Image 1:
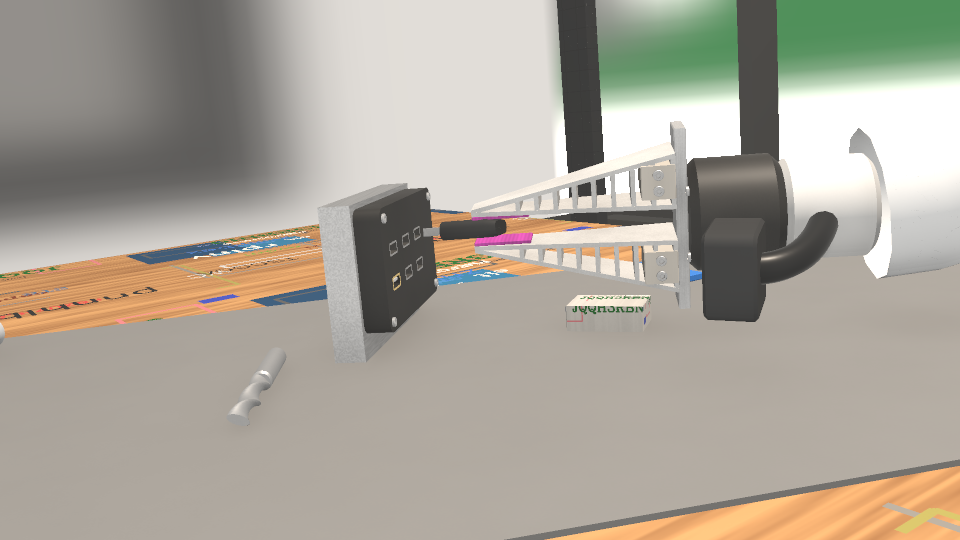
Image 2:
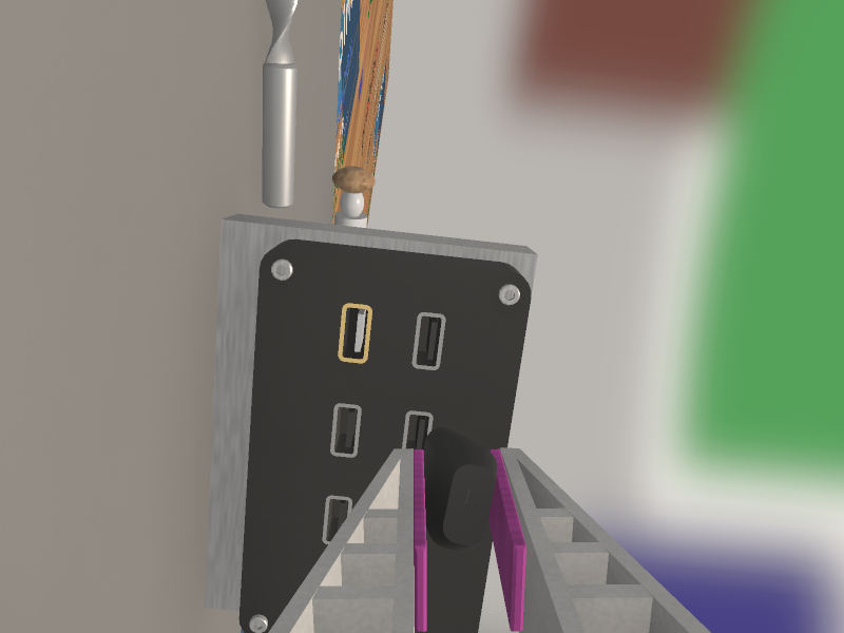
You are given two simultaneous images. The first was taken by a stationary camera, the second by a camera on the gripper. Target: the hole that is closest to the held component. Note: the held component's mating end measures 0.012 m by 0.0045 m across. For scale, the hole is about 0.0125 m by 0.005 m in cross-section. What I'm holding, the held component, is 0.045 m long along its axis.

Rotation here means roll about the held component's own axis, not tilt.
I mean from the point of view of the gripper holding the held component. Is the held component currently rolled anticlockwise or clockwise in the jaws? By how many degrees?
clockwise, 13°

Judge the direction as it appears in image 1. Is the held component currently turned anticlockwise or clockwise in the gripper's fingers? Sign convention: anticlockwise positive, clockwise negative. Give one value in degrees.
-13
